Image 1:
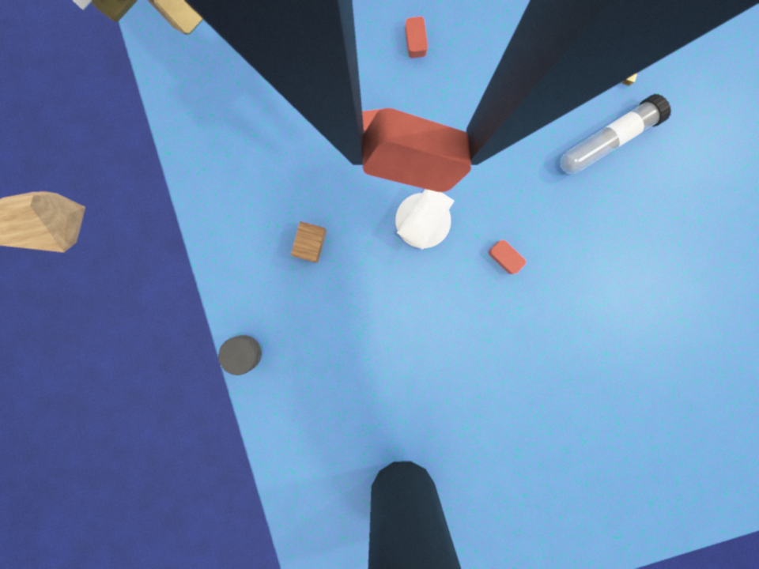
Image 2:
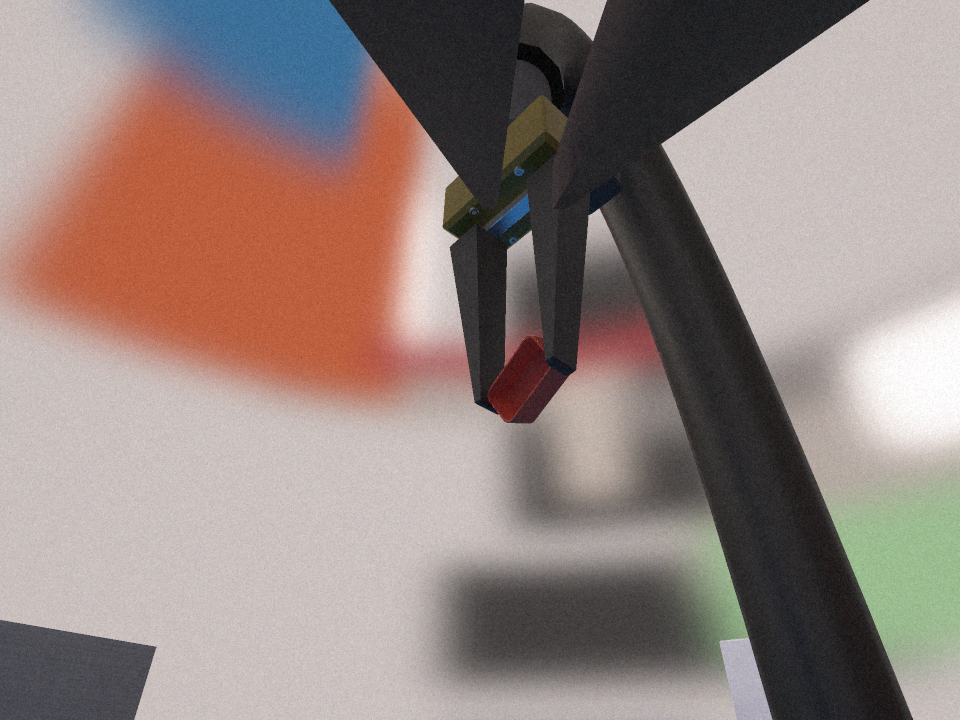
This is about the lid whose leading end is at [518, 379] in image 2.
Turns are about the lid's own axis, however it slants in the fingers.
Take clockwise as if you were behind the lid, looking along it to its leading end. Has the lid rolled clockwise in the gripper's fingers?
Yes
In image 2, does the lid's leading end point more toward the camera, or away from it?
Toward
